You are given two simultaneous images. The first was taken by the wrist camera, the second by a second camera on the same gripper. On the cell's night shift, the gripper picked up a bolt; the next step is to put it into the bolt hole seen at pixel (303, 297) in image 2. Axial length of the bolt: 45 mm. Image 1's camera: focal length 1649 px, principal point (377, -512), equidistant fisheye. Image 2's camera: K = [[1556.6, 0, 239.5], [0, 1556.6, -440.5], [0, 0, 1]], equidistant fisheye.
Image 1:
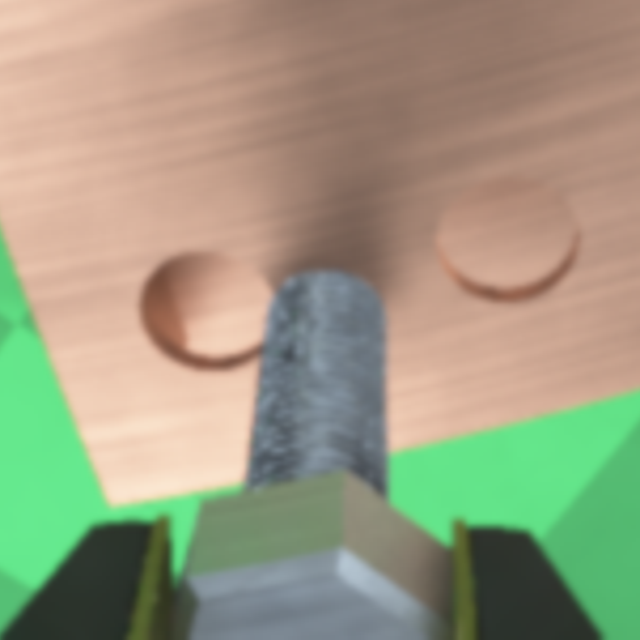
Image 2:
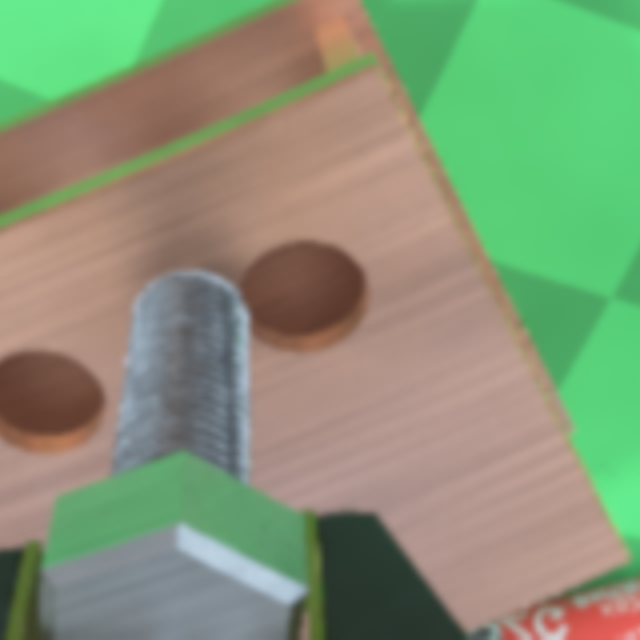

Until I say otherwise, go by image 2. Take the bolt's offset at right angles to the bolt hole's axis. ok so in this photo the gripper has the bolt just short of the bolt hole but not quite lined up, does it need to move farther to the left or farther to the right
farther to the right
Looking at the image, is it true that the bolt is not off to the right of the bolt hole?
Yes
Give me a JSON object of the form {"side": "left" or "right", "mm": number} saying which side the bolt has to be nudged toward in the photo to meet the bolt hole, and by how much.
{"side": "right", "mm": 9.6}
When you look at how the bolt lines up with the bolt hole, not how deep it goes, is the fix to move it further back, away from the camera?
No
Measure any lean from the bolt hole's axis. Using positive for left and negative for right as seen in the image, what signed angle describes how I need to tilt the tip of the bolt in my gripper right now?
2°
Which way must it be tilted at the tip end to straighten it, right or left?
left
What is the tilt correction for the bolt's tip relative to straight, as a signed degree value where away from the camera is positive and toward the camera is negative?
-2°
